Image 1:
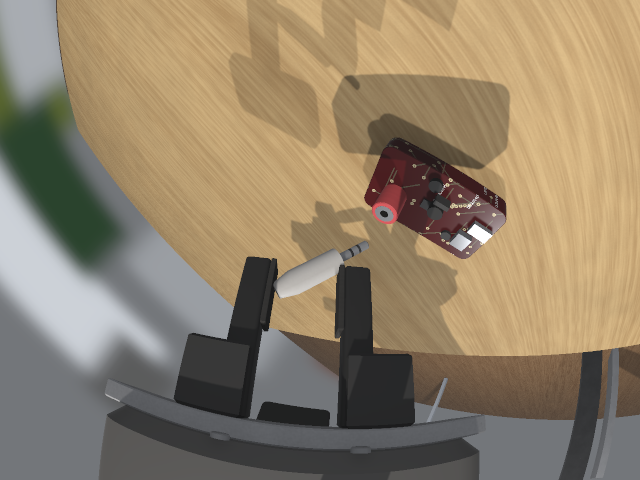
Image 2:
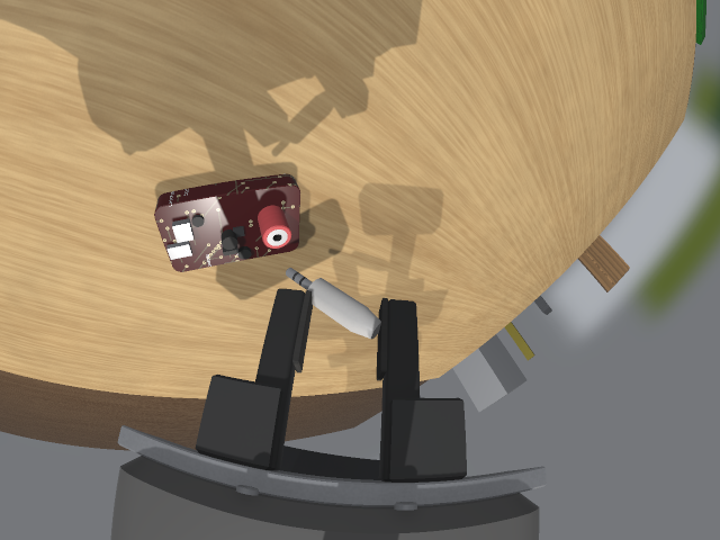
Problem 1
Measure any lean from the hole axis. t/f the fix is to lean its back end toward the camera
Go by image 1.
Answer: true

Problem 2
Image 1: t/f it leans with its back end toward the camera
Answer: false

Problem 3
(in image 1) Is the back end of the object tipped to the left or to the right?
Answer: left
